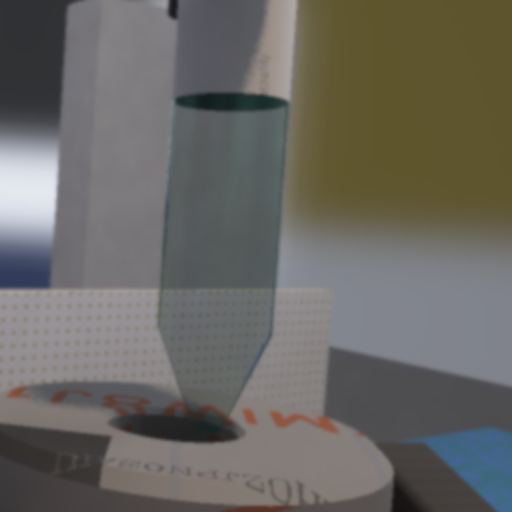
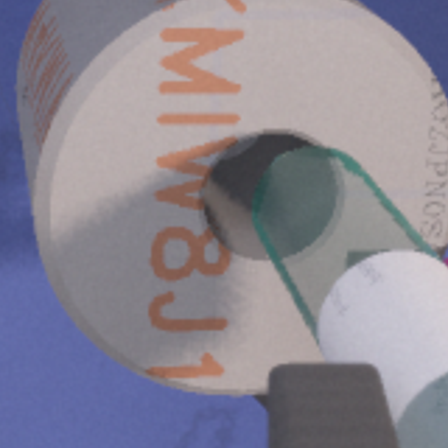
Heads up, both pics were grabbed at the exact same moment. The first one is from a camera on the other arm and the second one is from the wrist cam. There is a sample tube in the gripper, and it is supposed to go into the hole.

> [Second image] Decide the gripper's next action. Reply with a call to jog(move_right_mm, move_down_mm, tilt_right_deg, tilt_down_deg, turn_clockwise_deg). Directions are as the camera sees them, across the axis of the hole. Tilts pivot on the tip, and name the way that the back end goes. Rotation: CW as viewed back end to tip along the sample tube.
jog(-1.9, 5.0, 0, 0, 0)
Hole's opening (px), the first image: [172, 423]
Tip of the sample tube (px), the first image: [206, 428]
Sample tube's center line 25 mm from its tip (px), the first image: [218, 262]
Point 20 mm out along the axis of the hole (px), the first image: [181, 293]
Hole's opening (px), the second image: [272, 200]
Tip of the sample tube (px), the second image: [286, 166]
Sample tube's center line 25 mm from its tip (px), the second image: [333, 235]
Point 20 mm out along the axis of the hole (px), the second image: [307, 257]
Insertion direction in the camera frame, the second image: [-0.18, -0.25, 0.95]
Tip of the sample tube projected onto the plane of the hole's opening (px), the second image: [285, 166]
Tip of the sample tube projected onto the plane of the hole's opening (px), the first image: [206, 429]
